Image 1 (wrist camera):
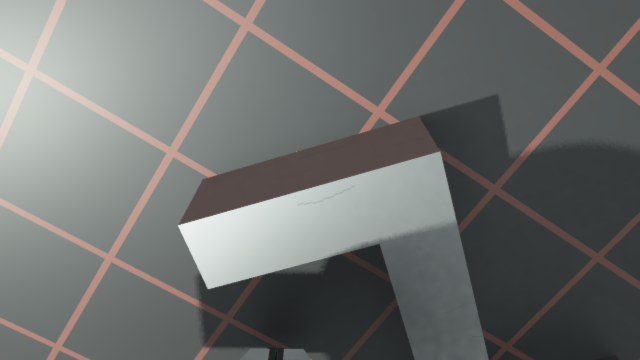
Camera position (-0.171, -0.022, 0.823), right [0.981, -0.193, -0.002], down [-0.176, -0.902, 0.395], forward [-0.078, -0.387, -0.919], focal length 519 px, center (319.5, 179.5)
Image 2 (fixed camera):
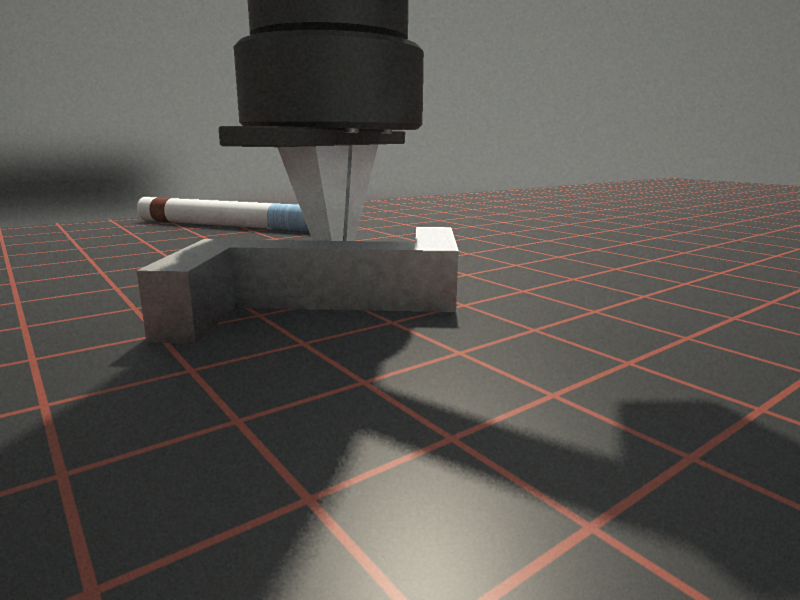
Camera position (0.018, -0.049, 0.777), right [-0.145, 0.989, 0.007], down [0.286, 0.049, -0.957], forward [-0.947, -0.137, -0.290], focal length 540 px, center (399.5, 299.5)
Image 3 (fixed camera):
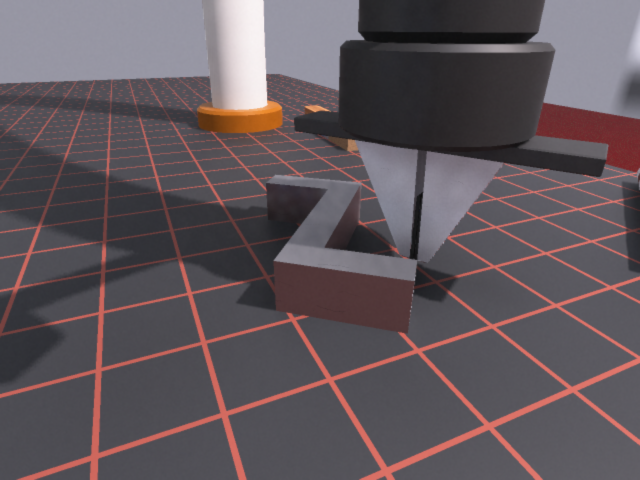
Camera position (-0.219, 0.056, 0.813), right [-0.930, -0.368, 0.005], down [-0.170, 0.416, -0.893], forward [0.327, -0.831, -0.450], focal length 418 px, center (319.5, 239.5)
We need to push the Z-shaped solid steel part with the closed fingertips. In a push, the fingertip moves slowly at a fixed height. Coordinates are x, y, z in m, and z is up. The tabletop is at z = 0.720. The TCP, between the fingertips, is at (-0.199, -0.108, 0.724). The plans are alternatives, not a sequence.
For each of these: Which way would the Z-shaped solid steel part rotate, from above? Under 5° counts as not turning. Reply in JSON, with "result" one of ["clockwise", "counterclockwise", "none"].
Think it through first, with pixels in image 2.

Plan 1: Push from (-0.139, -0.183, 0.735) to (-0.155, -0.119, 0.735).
Center of mass: (326, 274)
Path: (66, 264) to (270, 262)
Looking along the push, its line passes 0.001 m right of the center of mass.
That leaves almost no lever to turn it.
Answer: {"result": "none"}

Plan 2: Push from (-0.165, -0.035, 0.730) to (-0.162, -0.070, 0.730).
Center of mass: (326, 274)
Path: (519, 280) to (414, 278)
Looking along the push, its line passes 0.001 m left of the center of mass.
That leaves almost no lever to turn it.
Answer: {"result": "none"}

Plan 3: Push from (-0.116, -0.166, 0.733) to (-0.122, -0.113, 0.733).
Center of mass: (326, 274)
Path: (64, 291) to (250, 295)
Looking along the push, its line passes 0.036 m right of the center of mass.
Pushing on the right turns it counterclockwise.
Answer: {"result": "counterclockwise"}
